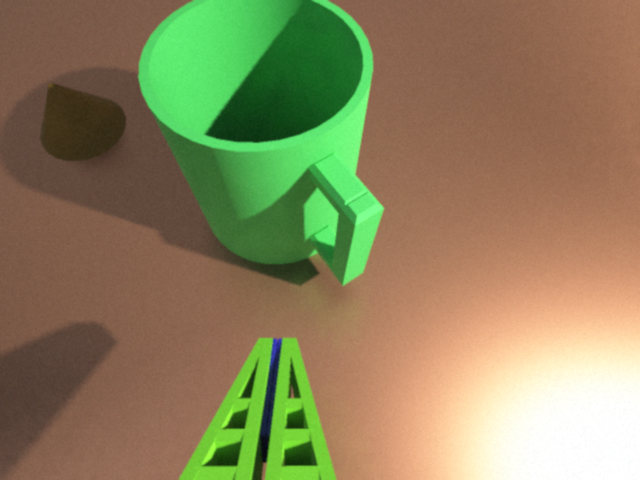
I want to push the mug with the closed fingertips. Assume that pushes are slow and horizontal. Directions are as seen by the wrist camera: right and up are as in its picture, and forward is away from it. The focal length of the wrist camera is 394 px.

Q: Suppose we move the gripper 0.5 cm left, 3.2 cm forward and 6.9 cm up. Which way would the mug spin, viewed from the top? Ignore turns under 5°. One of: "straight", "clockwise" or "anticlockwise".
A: straight

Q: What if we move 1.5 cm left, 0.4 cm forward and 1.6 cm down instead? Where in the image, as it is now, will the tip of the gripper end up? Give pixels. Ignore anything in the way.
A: (228, 401)

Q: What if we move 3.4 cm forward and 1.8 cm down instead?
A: (289, 373)

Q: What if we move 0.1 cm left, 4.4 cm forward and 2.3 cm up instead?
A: (286, 263)

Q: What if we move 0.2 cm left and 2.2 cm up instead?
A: (272, 276)
